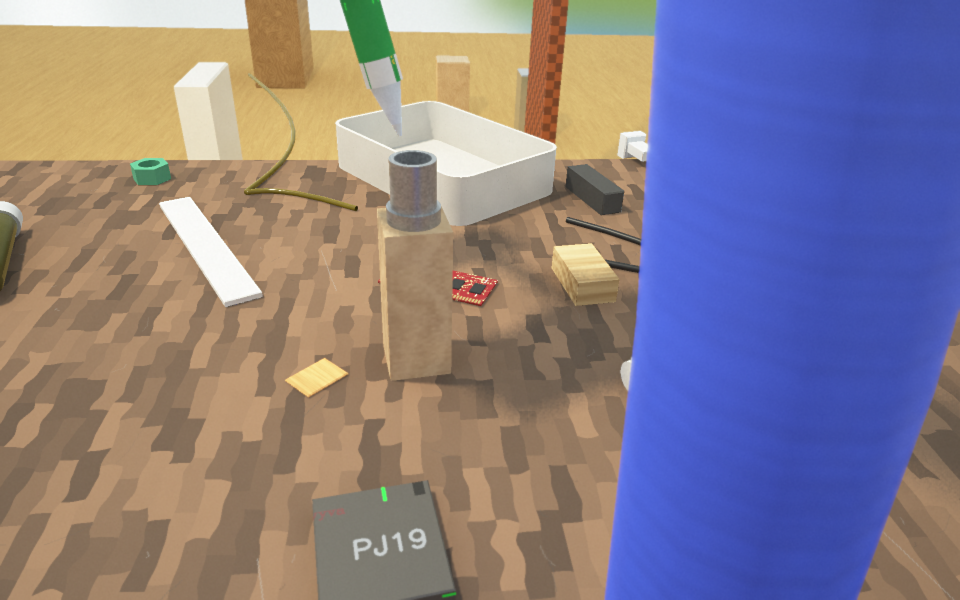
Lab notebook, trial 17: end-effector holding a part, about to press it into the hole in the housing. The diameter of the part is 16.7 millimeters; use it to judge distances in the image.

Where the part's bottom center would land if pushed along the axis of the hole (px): (400, 150)
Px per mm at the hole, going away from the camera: 0.8
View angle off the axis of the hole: 70°
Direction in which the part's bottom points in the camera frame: [0.24, 0.87, 0.44]

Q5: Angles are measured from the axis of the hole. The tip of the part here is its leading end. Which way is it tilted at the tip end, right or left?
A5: right
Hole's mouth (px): (412, 158)
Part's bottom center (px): (400, 135)

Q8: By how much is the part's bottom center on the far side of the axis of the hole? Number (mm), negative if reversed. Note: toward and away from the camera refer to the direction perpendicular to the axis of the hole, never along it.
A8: 11

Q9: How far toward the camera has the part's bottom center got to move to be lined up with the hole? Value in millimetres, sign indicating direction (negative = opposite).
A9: 11

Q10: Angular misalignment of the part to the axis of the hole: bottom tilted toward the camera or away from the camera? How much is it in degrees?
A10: 6° toward

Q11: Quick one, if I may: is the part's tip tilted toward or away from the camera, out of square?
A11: Toward

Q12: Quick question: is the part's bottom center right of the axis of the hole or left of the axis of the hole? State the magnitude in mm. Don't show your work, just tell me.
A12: 5 mm left

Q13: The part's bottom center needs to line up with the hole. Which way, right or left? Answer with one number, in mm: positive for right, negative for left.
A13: 5
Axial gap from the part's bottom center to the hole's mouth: 7 mm
